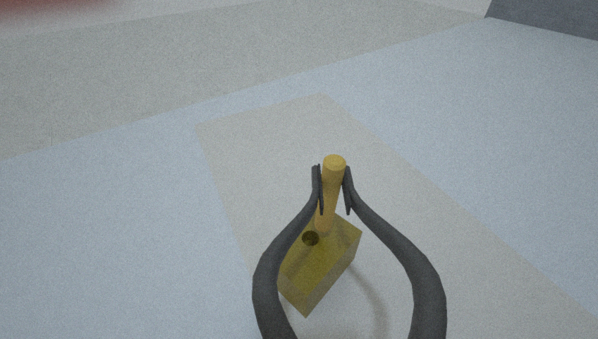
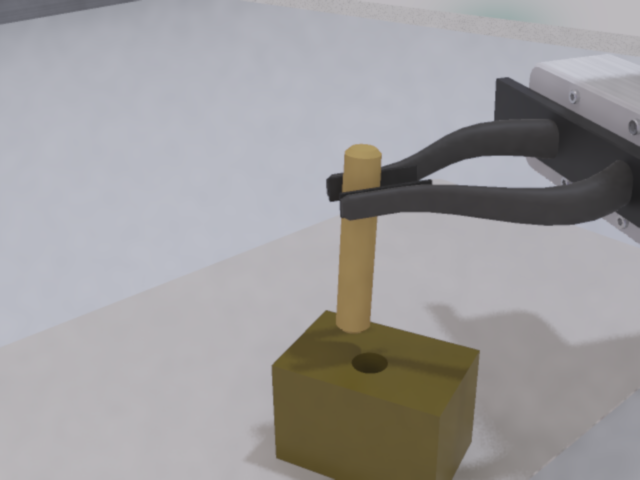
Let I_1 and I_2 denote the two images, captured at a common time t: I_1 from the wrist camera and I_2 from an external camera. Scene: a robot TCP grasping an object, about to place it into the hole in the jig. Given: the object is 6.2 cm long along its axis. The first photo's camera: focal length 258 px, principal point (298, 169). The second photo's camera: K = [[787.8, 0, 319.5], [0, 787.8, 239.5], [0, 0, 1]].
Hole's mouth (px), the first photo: (310, 238)
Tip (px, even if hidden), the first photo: (322, 225)
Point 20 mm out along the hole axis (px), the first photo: (311, 220)
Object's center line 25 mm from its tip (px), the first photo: (326, 203)
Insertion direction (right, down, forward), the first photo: [0.00, 0.72, 0.69]
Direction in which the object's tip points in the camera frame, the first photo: [-0.03, 0.68, 0.74]
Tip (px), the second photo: (352, 327)
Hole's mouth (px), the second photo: (369, 362)
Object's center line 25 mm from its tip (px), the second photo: (356, 259)
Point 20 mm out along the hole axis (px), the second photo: (370, 310)
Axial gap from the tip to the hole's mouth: 0.0095 m
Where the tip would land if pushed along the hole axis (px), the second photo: (352, 351)
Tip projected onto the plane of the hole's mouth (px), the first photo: (321, 233)
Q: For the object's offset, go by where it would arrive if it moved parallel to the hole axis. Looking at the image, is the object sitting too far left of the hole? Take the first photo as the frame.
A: No
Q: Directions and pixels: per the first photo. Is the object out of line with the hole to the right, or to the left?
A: right
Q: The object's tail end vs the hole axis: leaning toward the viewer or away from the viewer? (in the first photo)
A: Toward
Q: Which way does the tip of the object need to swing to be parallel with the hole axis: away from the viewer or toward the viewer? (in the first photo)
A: Toward
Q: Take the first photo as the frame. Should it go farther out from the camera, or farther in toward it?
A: Farther in toward the camera, 4.4 mm.
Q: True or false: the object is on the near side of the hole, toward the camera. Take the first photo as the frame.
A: False
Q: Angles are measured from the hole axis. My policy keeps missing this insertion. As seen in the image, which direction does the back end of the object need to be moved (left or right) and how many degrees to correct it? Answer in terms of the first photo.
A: Left, 2.0 degrees
